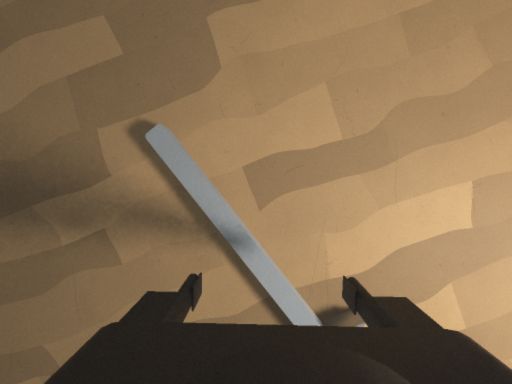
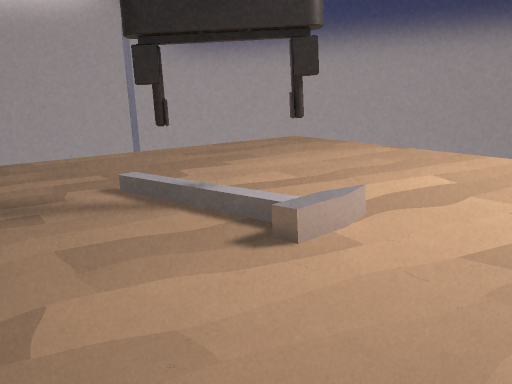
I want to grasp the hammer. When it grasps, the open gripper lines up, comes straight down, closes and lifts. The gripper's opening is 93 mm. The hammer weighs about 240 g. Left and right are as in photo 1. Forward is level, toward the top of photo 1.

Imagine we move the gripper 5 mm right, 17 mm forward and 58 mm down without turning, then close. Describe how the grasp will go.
A finger hits the hammer on the way in.
